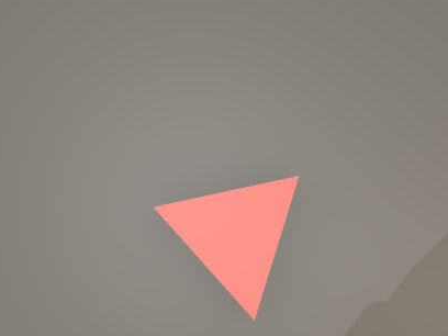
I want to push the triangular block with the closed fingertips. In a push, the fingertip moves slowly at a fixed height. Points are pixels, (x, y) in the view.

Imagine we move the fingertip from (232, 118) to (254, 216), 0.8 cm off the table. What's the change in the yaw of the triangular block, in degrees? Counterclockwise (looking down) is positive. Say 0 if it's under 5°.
-31
